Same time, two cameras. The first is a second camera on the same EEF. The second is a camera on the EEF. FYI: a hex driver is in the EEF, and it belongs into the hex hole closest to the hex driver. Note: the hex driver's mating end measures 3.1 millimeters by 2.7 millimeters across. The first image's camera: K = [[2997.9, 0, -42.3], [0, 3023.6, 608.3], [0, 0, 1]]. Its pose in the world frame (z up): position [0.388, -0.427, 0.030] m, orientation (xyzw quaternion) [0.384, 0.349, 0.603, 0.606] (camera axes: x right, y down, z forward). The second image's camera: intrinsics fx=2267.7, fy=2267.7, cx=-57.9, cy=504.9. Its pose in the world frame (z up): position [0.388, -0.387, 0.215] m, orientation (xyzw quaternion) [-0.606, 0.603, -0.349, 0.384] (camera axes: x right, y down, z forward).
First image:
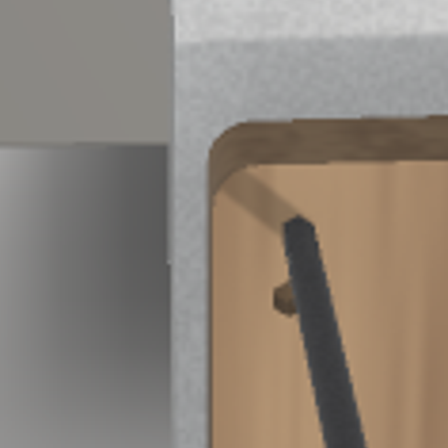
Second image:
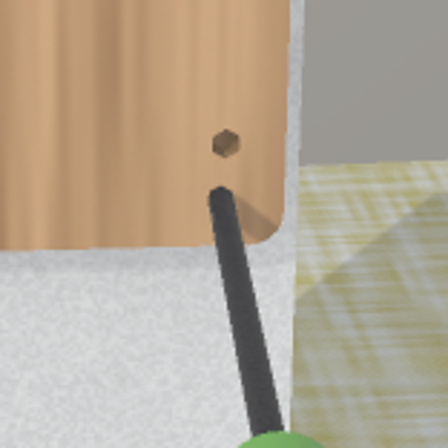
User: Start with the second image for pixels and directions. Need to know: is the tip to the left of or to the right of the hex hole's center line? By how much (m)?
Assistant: 0.0021 m left
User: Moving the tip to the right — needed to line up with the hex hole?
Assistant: yes
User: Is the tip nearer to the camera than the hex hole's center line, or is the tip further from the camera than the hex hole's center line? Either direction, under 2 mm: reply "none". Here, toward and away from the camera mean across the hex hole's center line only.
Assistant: further
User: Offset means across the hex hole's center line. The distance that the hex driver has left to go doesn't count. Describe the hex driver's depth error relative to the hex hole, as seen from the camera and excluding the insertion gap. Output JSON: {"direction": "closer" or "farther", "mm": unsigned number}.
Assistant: {"direction": "farther", "mm": 6.1}
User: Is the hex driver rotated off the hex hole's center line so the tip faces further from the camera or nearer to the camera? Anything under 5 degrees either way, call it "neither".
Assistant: neither
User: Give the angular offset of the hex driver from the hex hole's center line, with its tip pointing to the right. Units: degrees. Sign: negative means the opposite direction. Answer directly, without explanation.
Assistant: 0
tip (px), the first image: (297, 230)
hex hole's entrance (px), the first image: (290, 298)
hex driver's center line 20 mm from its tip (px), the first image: (316, 317)
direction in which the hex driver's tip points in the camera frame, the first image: [0.02, -0.46, 0.89]
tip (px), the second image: (220, 197)
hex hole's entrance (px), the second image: (226, 144)
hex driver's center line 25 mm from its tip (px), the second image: (236, 277)
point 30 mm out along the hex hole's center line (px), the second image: (249, 237)
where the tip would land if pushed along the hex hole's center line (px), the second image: (220, 196)
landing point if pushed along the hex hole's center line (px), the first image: (297, 230)
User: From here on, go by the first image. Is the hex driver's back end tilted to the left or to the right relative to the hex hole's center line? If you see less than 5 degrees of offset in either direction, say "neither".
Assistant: neither
